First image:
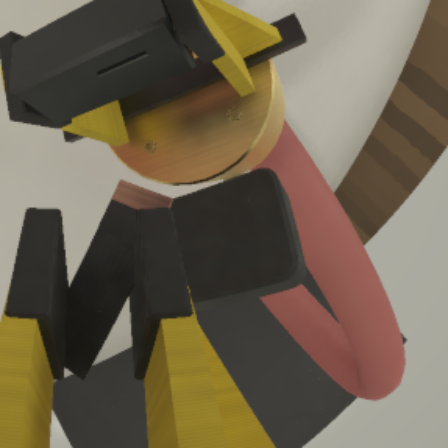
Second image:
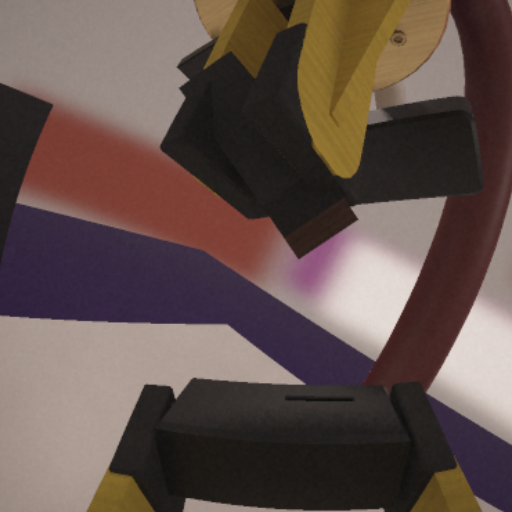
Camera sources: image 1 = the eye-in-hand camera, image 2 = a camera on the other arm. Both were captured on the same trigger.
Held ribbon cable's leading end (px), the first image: [146, 188]
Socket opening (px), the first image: [121, 64]
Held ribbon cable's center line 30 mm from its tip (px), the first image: [74, 336]
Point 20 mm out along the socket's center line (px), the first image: [135, 147]
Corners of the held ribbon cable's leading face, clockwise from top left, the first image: [120, 179], [172, 198], [173, 199], [121, 179]
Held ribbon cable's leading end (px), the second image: [328, 239]
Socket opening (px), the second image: [320, 398]
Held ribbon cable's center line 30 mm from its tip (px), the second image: [223, 92]
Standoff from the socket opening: 2.8 cm
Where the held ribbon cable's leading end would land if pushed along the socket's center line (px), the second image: [321, 403]
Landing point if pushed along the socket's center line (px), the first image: [125, 67]
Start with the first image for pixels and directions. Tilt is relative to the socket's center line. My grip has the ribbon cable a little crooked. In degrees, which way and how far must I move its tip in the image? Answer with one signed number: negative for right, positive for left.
32.6°
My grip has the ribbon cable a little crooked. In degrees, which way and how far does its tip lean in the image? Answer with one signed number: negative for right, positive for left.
-32.6°
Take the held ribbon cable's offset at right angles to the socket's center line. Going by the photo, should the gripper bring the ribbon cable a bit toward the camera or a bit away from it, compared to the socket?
A bit toward the camera, 1 mm.
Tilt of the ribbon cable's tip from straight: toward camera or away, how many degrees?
Toward, 13.4°
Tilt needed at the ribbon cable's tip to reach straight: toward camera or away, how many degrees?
Away, 13.4°
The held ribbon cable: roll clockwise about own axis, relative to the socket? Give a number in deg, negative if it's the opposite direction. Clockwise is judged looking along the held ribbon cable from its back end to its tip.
1.9
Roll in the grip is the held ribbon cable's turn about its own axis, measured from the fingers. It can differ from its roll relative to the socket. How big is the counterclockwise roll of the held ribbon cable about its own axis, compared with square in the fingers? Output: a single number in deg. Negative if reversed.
32.0
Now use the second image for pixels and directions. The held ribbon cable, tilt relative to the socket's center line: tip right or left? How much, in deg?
Right, 34.9°
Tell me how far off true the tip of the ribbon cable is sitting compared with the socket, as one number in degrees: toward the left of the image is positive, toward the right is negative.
-34.9°
